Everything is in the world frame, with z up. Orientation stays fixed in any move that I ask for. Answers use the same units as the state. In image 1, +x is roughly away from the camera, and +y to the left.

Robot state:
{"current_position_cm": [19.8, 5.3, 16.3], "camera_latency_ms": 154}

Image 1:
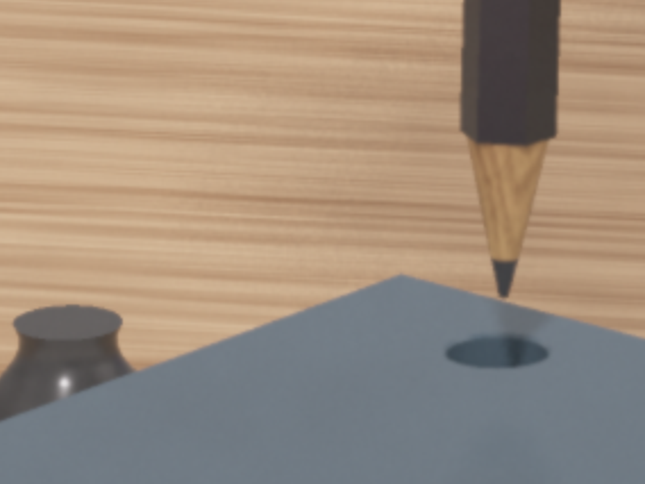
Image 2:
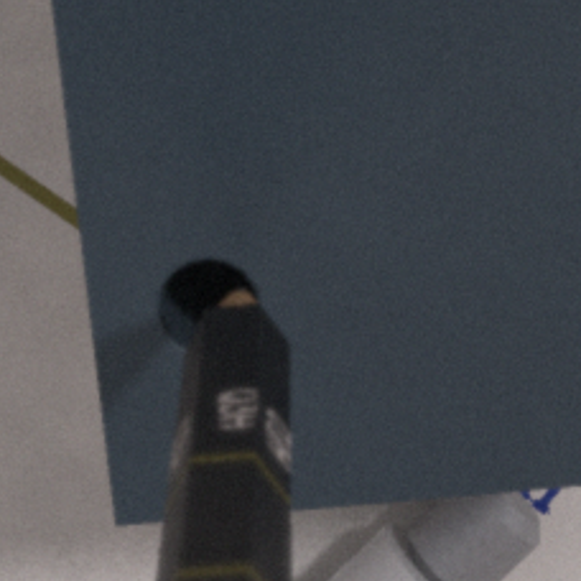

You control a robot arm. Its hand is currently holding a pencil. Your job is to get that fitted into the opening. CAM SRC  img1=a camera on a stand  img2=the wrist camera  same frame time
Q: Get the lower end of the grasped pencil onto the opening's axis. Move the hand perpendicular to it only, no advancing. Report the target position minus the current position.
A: [0.5, 0.0, 0.0]
